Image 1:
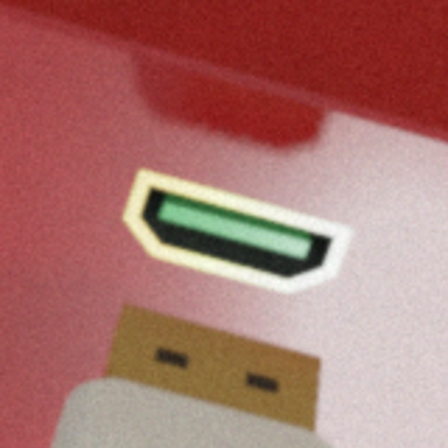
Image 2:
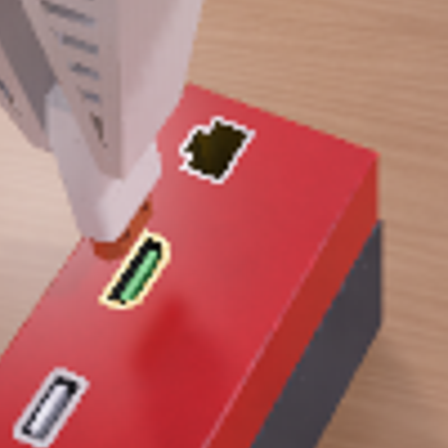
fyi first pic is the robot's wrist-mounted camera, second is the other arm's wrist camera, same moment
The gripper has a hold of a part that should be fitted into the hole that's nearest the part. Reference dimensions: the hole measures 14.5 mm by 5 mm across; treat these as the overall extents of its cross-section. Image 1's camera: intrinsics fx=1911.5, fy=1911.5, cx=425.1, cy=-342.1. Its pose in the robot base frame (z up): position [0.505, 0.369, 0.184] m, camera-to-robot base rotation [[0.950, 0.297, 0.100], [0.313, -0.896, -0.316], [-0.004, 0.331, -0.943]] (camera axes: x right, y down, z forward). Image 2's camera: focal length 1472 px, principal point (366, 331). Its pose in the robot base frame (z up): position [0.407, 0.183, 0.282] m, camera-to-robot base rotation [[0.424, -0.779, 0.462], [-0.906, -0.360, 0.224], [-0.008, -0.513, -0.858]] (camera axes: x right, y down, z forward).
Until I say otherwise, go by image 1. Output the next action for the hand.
It's lined up and straight, so guide it straight in.
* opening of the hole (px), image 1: (233, 236)
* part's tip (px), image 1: (214, 353)
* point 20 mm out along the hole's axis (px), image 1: (203, 427)
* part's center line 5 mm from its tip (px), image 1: (206, 404)
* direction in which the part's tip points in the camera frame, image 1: [0.01, -0.33, 0.94]
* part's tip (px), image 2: (128, 230)
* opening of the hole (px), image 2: (138, 272)
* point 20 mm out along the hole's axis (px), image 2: (121, 206)
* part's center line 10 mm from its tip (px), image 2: (119, 196)
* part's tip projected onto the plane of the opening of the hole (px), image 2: (138, 272)
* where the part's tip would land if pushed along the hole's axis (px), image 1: (233, 236)

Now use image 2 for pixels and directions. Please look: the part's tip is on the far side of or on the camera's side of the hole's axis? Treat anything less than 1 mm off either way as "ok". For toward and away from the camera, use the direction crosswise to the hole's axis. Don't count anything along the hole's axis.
ok
